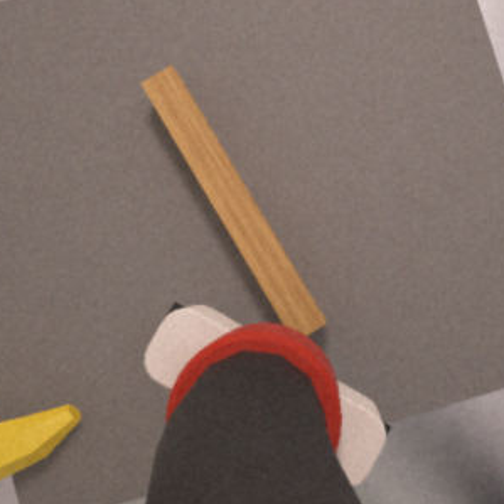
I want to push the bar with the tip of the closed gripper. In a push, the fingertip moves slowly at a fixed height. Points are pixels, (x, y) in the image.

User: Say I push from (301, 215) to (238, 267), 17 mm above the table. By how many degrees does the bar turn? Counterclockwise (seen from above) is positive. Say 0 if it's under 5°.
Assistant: -24
